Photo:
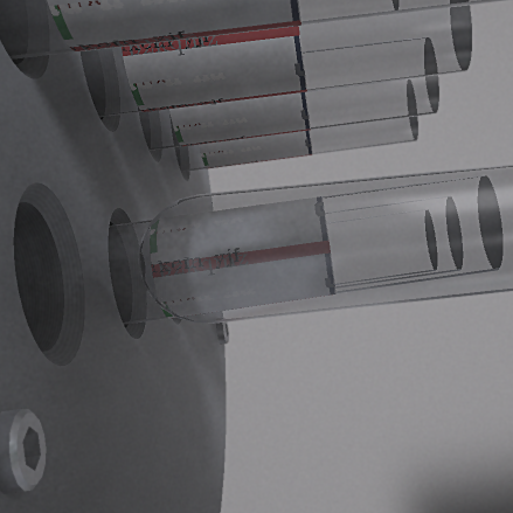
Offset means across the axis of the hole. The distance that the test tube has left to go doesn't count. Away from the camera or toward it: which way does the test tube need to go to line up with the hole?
toward

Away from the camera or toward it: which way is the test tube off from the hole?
away

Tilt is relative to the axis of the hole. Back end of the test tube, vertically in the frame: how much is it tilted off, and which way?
2°, down

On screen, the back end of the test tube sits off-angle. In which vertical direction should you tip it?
Up

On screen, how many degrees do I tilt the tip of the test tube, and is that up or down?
2°, down
